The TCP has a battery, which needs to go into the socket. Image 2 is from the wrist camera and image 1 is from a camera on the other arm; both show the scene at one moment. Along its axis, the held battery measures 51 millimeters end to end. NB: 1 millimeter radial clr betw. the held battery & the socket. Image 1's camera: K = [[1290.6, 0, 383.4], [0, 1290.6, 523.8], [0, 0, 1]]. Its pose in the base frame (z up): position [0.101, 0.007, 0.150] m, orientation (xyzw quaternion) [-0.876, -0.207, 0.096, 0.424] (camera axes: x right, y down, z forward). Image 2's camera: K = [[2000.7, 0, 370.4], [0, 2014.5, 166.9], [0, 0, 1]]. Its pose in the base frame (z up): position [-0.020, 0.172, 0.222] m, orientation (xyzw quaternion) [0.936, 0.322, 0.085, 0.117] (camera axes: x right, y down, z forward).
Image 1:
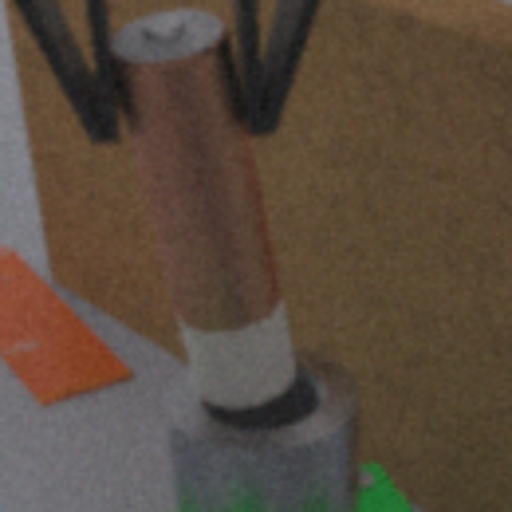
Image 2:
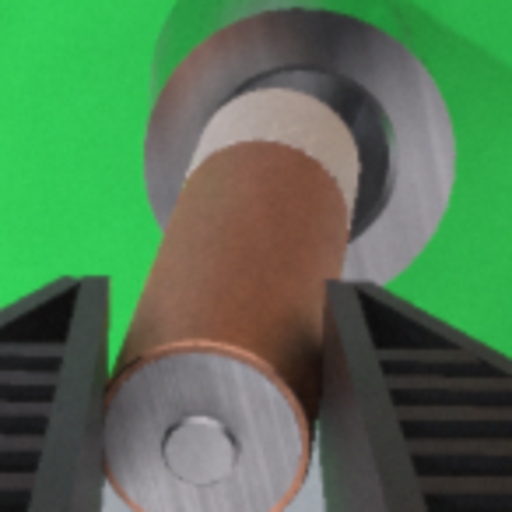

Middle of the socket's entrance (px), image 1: (262,395)
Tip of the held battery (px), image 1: (246,376)
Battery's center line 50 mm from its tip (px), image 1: (166,35)
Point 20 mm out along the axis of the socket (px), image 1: (255,268)
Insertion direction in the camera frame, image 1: [-0.01, 0.78, 0.62]
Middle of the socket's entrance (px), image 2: (300,162)
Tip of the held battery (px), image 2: (278,164)
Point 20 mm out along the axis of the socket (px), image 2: (312,230)
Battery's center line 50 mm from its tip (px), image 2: (202,443)
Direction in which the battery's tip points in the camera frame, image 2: [0.06, -0.36, 0.93]
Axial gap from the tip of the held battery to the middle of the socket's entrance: 3 mm
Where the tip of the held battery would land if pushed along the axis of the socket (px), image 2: (276,155)
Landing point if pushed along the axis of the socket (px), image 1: (247,394)
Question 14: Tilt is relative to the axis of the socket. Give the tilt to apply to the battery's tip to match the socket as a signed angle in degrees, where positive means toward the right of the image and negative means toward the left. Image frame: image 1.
-7°
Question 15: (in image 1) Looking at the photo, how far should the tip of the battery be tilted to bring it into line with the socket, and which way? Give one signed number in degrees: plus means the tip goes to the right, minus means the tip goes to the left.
-7°
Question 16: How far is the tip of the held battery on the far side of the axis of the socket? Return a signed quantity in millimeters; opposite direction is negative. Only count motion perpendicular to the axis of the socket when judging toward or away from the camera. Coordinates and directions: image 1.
0
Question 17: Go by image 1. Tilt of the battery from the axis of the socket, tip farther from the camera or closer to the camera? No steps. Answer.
Farther
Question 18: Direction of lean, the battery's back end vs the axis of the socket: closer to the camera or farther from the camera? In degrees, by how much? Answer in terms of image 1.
Closer, 6°
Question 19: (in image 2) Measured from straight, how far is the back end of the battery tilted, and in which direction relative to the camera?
4°, away from the camera
